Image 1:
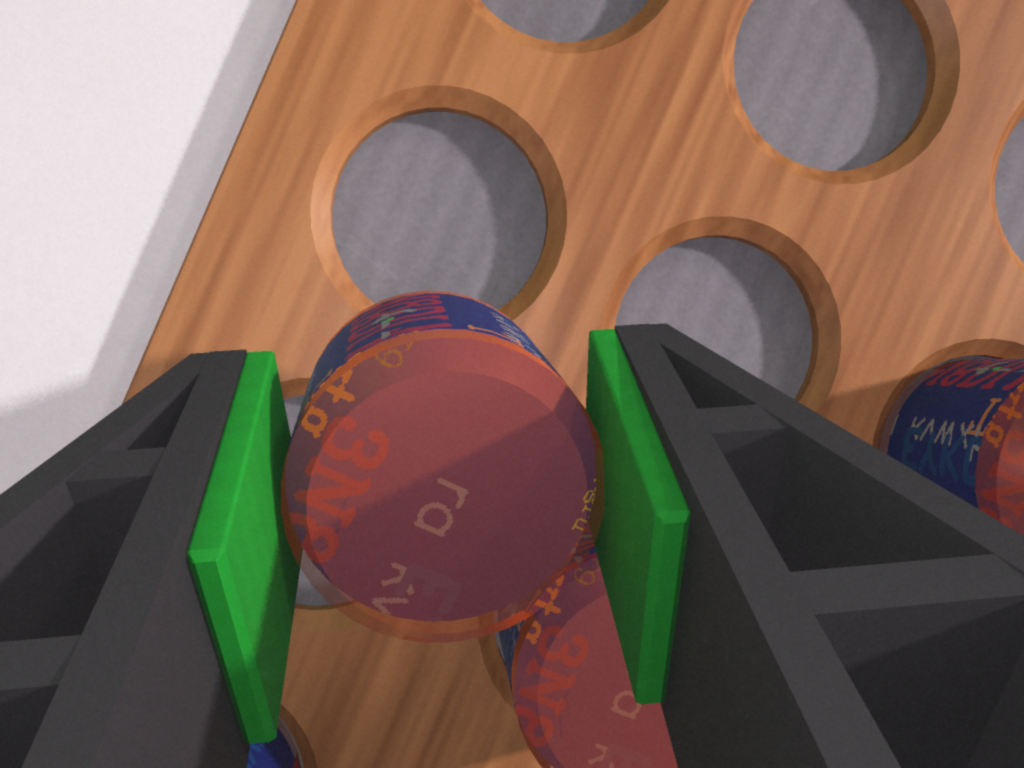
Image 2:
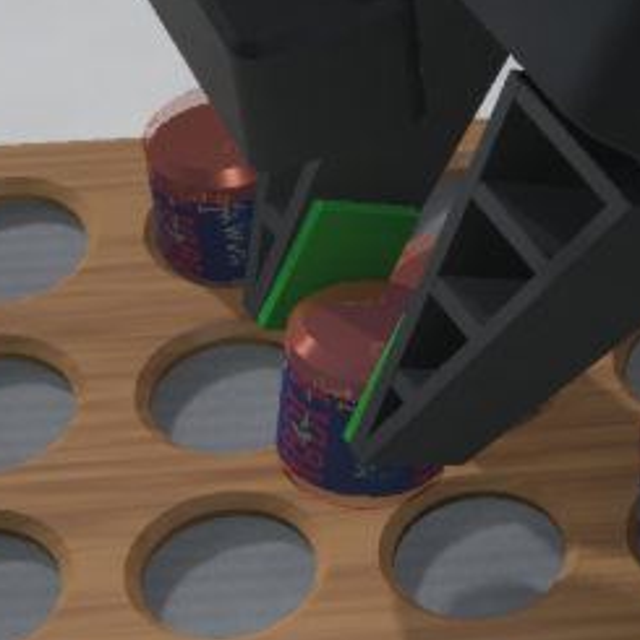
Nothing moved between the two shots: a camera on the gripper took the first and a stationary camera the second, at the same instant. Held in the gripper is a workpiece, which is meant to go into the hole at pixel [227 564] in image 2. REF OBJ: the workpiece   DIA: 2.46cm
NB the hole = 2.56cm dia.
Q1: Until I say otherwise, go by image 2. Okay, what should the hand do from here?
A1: Swing the workpiece's tail end 11° left and 7° towards the camera, pivoting on its leading end. Shift the workpiece 21 mm left and 5 mm towards the camera. Then push it straight in.
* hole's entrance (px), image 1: (440, 214)
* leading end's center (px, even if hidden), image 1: (430, 406)
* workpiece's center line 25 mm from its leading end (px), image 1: (448, 500)
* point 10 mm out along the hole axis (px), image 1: (440, 198)
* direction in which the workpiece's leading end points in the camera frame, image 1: [-0.15, -0.25, 0.96]
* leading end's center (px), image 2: (359, 465)
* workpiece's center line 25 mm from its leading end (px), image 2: (375, 330)
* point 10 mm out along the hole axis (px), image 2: (218, 520)
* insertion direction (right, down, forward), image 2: [-0.07, 0.70, 0.71]
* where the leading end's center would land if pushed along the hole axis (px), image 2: (366, 516)
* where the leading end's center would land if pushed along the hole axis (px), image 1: (431, 400)
